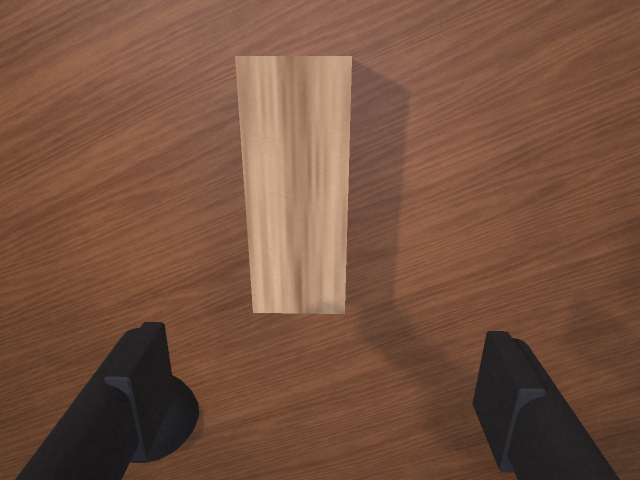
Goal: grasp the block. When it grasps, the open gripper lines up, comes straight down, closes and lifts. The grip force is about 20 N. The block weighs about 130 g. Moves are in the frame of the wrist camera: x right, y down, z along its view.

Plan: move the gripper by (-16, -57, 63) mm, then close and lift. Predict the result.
It's held firmly, and lifts cleanly.

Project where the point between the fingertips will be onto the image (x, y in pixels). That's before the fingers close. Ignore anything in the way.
(282, 182)

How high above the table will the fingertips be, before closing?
43 mm
